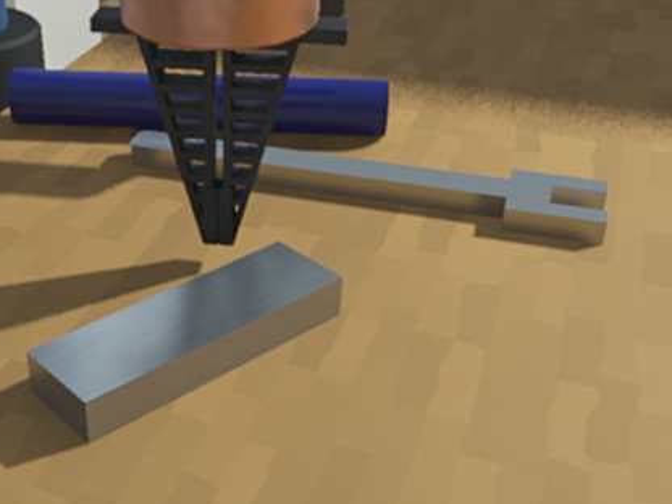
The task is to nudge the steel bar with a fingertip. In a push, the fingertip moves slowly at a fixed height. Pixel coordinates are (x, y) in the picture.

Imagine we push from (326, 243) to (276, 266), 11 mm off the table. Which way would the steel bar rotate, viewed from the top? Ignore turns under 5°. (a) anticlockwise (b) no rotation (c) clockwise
b
